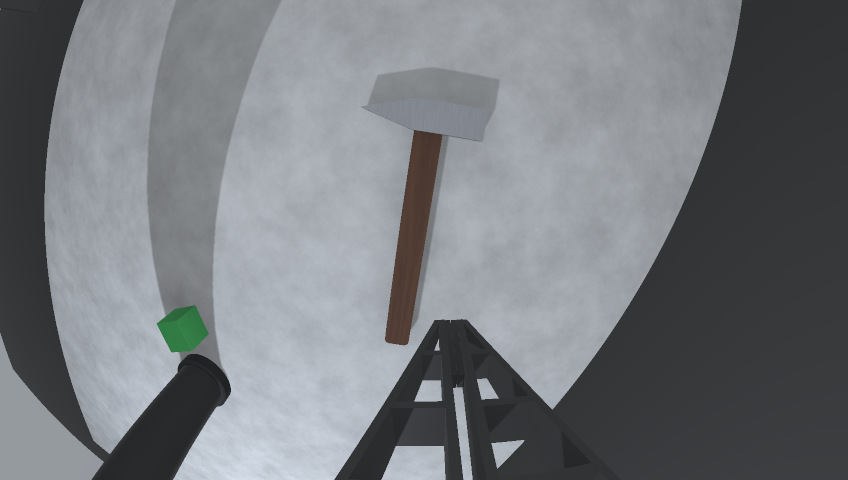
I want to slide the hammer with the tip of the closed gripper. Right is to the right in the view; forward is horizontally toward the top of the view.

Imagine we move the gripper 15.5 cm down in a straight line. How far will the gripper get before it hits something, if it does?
All the way
